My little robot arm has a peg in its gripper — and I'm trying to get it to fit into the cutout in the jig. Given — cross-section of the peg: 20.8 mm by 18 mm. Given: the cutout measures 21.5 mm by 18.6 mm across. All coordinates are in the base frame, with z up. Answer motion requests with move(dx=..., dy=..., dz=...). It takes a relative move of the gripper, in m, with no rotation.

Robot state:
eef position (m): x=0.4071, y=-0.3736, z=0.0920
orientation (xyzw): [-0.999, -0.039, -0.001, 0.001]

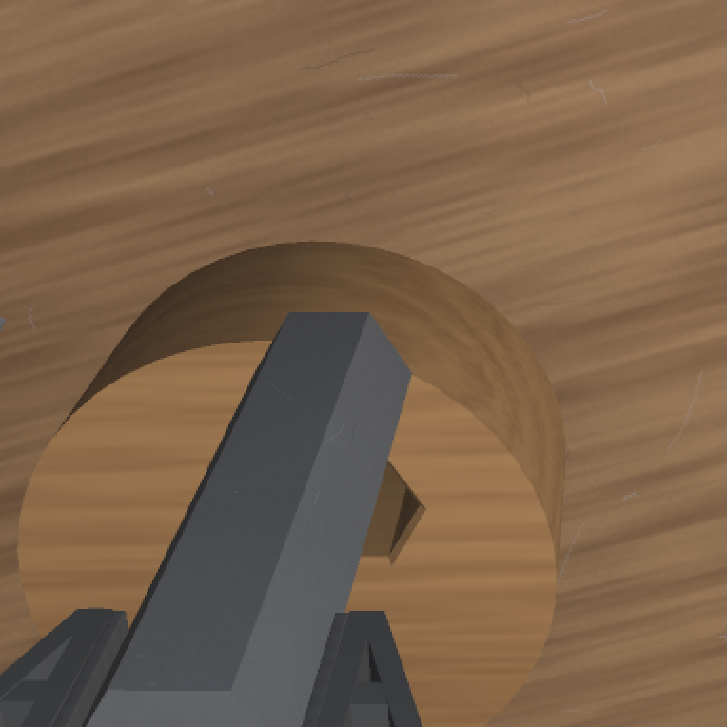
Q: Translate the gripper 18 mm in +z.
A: move(dx=0.0000, dy=0.0000, dz=0.0180)
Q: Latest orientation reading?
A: [-0.999, -0.039, -0.001, 0.001]
